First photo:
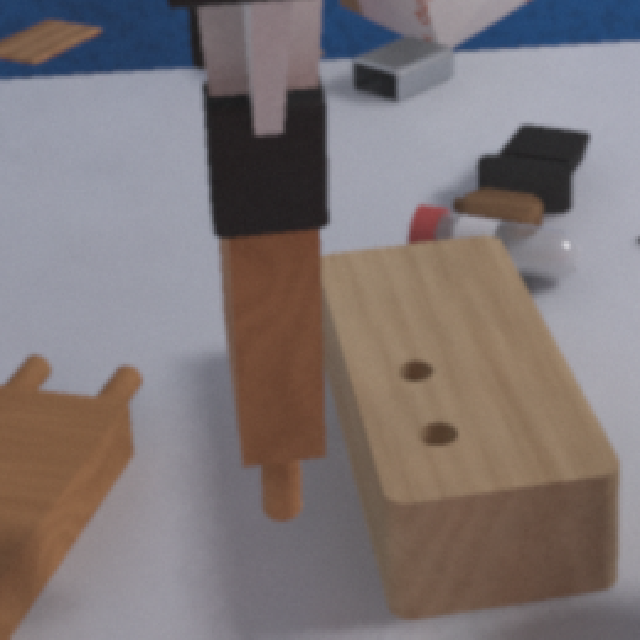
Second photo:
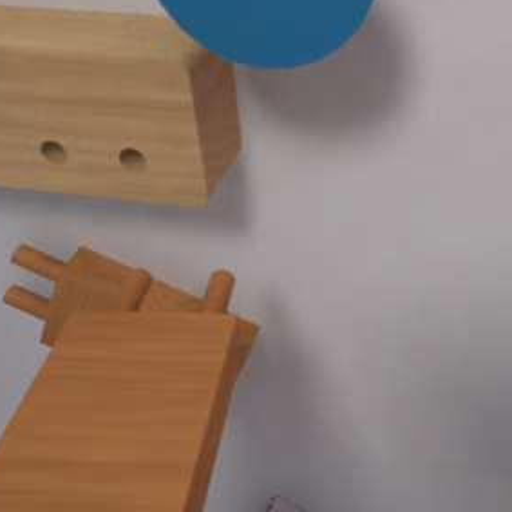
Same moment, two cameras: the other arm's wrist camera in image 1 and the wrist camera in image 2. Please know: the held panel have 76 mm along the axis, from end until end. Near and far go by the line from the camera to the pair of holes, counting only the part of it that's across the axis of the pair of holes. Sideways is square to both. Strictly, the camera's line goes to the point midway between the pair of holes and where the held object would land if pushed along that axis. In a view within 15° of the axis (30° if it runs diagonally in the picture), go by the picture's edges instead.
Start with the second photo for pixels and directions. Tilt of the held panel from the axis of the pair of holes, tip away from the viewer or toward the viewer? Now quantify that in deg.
away, 6°
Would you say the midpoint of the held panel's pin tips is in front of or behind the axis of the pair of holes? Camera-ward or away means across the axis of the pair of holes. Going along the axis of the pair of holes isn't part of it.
behind
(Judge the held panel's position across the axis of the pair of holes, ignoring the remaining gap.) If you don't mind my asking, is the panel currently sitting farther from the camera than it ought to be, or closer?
farther
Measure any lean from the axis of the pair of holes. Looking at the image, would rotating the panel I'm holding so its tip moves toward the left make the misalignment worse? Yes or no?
Yes
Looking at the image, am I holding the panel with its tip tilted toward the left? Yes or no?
Yes
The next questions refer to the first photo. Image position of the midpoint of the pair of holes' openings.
x=426, y=401
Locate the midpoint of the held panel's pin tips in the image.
x=275, y=463
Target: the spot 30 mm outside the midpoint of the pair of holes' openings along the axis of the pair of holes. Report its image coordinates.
x=421, y=243
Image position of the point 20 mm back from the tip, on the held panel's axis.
x=270, y=361
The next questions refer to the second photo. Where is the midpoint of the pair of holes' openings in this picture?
x=93, y=156
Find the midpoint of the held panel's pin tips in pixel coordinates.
x=182, y=276
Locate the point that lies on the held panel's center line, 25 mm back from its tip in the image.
x=145, y=368
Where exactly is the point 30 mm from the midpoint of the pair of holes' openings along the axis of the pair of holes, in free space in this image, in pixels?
x=1, y=246
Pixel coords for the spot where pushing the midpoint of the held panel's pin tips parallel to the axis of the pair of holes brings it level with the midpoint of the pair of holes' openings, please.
x=193, y=258
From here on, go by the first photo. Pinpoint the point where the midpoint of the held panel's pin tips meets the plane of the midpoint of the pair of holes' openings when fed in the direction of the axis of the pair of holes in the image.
x=277, y=496
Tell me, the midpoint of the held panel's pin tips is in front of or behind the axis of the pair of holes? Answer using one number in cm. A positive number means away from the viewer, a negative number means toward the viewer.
-2.4
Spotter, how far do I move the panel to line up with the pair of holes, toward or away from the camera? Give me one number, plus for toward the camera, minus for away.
-24 mm
